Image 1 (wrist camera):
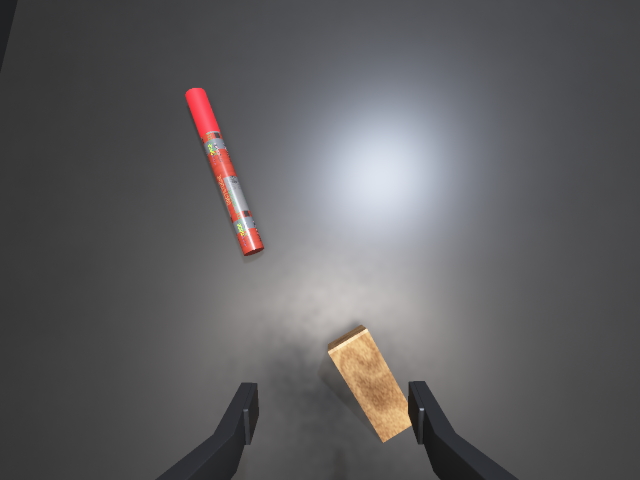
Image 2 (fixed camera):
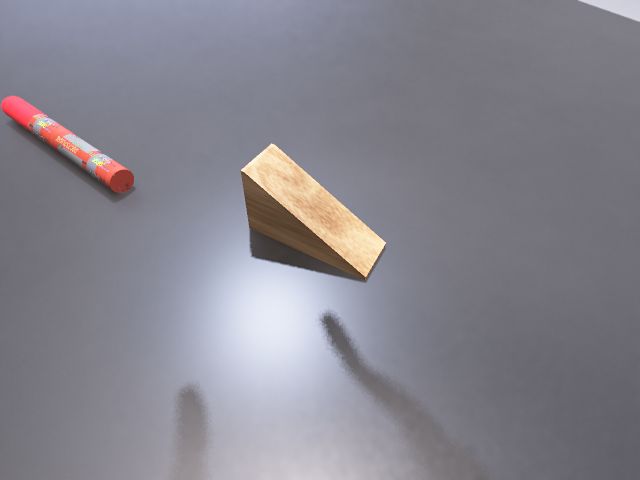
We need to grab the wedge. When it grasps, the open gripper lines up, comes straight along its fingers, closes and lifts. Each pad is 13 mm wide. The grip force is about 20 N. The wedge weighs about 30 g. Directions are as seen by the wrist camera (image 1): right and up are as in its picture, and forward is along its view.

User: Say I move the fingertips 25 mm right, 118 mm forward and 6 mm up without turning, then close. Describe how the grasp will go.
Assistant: It slips out as the fingers close.

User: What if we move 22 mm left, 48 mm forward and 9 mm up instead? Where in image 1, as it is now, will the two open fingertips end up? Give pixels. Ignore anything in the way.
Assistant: (231, 338) and (340, 336)

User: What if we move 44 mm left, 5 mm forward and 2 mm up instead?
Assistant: (147, 386) and (289, 384)
